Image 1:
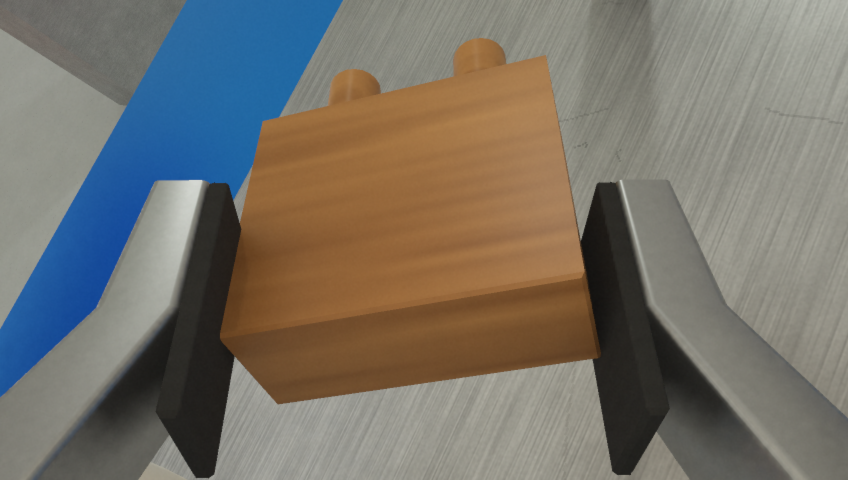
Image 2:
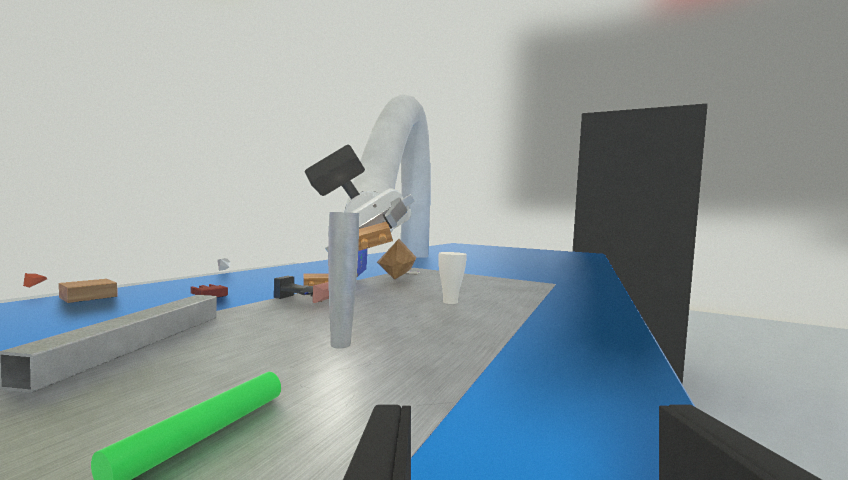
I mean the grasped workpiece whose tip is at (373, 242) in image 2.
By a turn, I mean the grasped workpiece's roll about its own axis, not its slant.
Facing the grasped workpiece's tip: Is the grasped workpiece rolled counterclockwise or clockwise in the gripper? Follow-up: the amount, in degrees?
clockwise, 17°
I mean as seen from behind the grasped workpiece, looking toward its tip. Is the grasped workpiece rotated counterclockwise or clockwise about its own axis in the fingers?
counterclockwise
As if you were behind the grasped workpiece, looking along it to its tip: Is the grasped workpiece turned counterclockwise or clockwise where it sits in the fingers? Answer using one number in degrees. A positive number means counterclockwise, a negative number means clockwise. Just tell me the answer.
17
